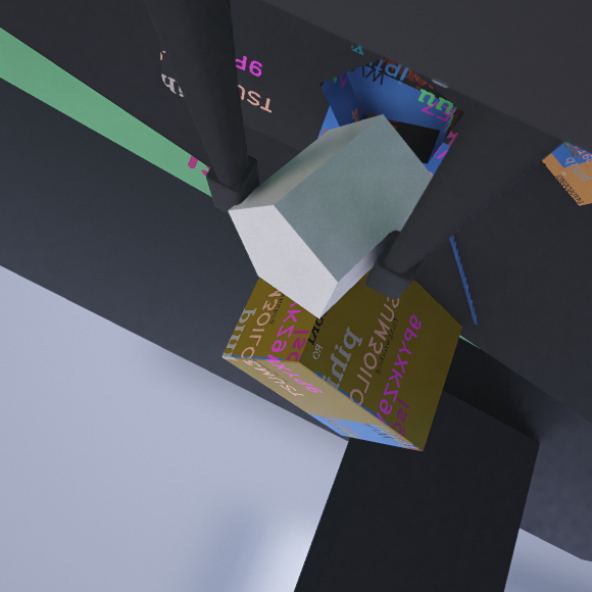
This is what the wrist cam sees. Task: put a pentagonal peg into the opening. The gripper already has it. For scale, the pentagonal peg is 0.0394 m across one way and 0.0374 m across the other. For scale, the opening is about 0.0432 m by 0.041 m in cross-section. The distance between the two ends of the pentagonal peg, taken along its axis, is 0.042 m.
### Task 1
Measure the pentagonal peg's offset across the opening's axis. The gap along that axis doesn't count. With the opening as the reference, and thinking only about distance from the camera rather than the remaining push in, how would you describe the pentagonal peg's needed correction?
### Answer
Closer to the camera

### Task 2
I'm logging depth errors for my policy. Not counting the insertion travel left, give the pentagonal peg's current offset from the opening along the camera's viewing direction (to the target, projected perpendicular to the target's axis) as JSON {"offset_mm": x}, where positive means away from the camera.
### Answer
{"offset_mm": 4}

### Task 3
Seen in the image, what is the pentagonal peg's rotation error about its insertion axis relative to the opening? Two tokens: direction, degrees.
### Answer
anticlockwise 3.9

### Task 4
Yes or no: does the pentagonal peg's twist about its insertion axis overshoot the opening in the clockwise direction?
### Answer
No

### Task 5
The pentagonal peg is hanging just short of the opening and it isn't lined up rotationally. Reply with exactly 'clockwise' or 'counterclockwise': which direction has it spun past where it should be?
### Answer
counterclockwise

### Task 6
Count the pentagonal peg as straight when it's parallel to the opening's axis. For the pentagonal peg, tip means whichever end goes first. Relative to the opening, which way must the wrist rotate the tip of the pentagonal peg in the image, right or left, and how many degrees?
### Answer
Left, 21.2 degrees

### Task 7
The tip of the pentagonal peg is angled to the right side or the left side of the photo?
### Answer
It is angled to the right side.

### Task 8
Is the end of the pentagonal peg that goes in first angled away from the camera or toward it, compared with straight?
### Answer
away

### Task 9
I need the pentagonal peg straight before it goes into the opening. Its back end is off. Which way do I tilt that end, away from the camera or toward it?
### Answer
Away from the camera.

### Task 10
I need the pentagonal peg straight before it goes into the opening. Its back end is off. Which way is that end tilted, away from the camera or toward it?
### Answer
Toward the camera.

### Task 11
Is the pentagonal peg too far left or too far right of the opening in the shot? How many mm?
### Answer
Right, 4 mm

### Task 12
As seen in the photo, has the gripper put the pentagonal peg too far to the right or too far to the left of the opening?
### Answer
It has put it too far to the right.

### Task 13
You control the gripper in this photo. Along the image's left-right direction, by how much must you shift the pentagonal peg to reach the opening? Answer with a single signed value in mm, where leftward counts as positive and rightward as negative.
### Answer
+4 mm
